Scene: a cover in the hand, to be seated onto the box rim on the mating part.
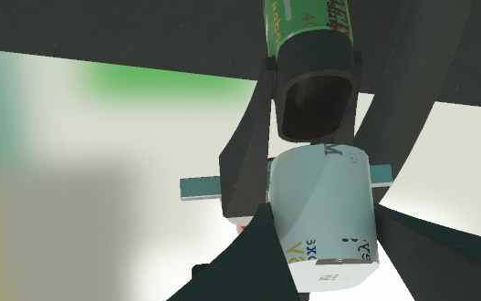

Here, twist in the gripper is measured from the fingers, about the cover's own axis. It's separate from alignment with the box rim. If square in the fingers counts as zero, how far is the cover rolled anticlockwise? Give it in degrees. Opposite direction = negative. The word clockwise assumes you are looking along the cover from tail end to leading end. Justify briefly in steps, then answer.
Across its leading end, its midline runs from (269, 179) to (358, 177)
Square in the fingers, that would run from (269, 179) to (358, 177)
So it's rolled about 0°
Answer: 0
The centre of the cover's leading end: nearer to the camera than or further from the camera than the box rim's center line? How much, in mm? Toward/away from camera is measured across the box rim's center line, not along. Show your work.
Leading end at (314, 178), box rim at (314, 111)
Gap along the axis ≈ 18.4 mm
Pushed straight on, it lands at (307, 126)
Its miss has a component of 14.5 px further from the camera
Scale that way ≈ 1.41 px/mm
Offset = 14.5 / 1.41 = 10.3 mm
Answer: further, 10.3 mm
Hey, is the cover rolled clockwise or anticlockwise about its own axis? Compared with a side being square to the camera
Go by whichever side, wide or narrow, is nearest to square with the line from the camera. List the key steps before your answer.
Across its leading end, its midline runs from (269, 179) to (358, 177)
Square to the camera, that would run from (269, 181) to (359, 174)
So it's rolled about 8° clockwise
Answer: clockwise
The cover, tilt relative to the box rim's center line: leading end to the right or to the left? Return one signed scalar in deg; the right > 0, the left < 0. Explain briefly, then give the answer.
Leading end at (314, 178)
30 mm back along its center line: (320, 270)
If it were straight, that would be at (325, 270)
The difference has a component of 4.8 px to the left
At about 3.34 px/mm, that's 4.8 / 3.34 = 1.4 mm
Its tail end leans asin(1.4 / 30) = 3° that way, so its leading end points to the right
Answer: 3
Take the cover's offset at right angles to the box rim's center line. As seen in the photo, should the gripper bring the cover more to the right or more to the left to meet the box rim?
It should bring it more to the right.
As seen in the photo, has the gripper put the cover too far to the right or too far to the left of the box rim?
It has put it too far to the left.
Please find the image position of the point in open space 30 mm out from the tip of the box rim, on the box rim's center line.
(326, 201)
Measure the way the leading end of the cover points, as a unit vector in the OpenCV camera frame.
[-0.02, -0.95, 0.32]
